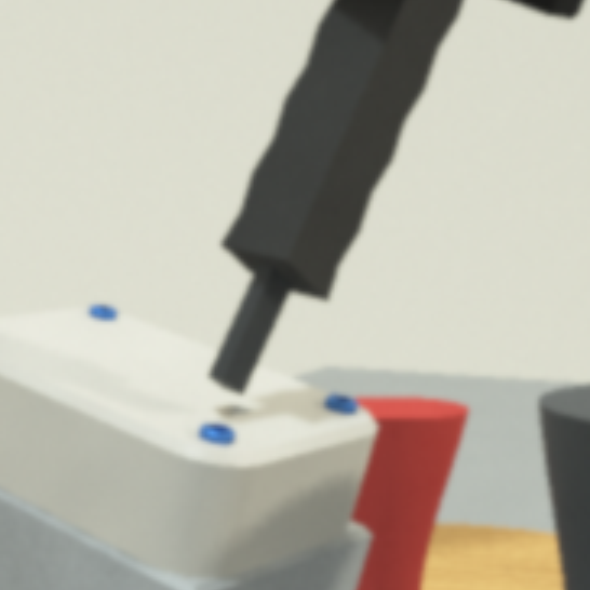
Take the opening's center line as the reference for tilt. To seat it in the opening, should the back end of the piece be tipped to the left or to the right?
left
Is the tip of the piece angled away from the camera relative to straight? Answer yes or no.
no
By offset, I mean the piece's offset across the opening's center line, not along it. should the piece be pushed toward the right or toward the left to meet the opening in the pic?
toward the right
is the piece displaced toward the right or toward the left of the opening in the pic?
toward the left
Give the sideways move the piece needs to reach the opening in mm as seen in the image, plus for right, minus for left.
+1.4 mm
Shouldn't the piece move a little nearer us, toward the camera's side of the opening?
No
